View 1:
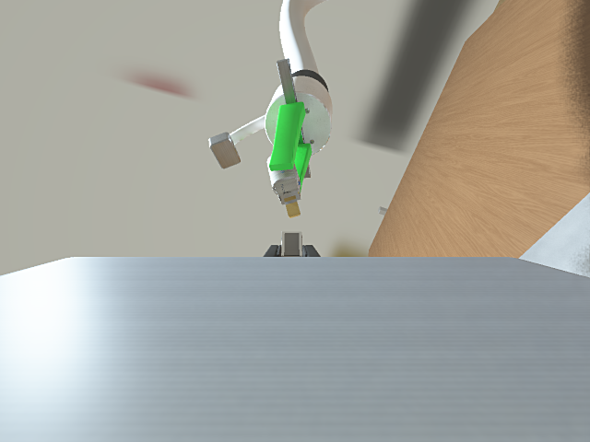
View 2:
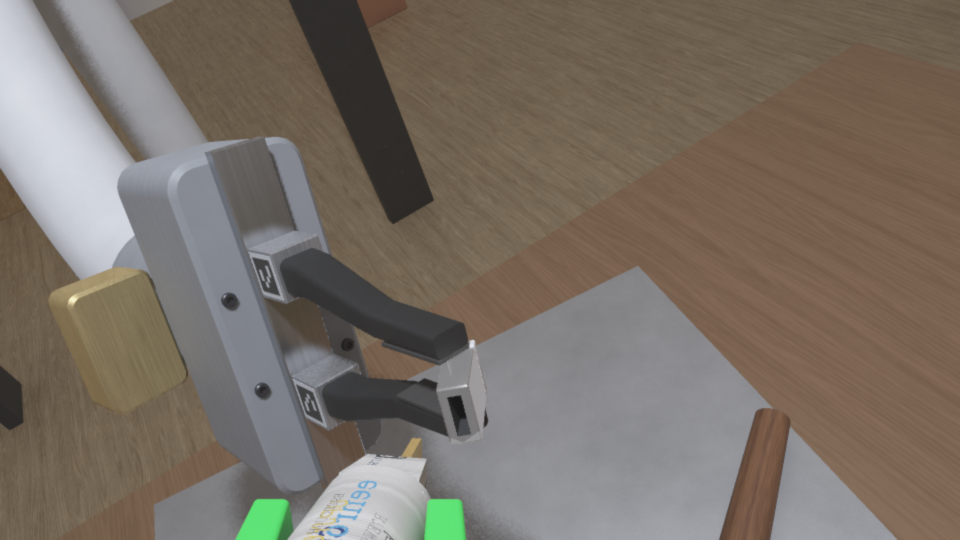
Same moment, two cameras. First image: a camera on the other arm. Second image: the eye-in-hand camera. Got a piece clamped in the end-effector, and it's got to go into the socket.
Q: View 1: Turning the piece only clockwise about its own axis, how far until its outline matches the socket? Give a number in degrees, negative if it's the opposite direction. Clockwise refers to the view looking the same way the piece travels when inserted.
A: -13

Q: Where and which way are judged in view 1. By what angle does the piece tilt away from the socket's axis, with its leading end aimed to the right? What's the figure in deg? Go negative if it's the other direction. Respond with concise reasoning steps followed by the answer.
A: Leading end at (294, 216)
50 mm back along its center line: (282, 171)
If it were straight, that would be at (294, 172)
The difference has a component of 11.4 px to the left
At about 1.13 px/mm, that's 11.4 / 1.13 = 10.1 mm
Its tail end leans asin(10.1 / 50) = 12° that way, so its leading end points to the right
Answer: 12

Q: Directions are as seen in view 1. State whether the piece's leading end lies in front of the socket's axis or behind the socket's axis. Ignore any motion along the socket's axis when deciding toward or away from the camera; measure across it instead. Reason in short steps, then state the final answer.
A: View 1: leading end at (294, 216), socket at (291, 234)
View 2: leading end at (418, 455), socket at (459, 416)
Let g be the gap along the axis, d the offset away from view 1's camera, and s the offset to the right in view 1
s ≈ 2.3 mm
In view 1 it looks 13.3 mm out along the axis: 0.83 g - 0.56 d = 13.3
In view 2 it looks -7.6 mm across the axis (right is positive): 0.94 d + 0.35 s = -7.6
Solving: g = 10.0 mm, d = -8.9 mm
Answer: In front

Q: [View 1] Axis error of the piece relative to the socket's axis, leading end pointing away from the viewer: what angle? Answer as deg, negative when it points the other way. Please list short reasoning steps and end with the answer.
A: Leading end at (294, 216)
50 mm back along its center line: (282, 171)
If it were straight, that would be at (294, 172)
The difference has a component of 2.0 px toward the viewer
At about 0.9 px/mm, that's 2.0 / 0.9 = 2.2 mm
Its tail end leans asin(2.2 / 50) = 3° that way, so its leading end points away from the viewer
Answer: 3
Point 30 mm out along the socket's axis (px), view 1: (291, 204)
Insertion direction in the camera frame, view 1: [0.00, 0.80, -0.60]
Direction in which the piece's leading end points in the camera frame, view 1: [0.20, 0.81, -0.56]
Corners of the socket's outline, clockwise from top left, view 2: (446, 397), (460, 394), (471, 434), (457, 436)
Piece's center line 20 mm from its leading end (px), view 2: (395, 497)
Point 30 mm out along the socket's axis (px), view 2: (446, 499)
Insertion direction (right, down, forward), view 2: [0.06, -0.34, 0.94]
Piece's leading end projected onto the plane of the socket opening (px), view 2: (424, 430)
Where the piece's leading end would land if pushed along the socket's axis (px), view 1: (294, 227)

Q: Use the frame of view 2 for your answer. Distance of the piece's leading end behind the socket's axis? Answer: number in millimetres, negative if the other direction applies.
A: 5.6

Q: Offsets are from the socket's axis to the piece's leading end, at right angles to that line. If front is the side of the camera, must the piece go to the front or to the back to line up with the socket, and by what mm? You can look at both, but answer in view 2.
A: To the front, 5.6 mm.

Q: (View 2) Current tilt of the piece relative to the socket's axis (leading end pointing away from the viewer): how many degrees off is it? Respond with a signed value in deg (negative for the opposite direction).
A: 10

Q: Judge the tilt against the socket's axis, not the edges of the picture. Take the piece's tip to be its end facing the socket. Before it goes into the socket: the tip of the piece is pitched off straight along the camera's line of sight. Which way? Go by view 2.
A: Away from the lens
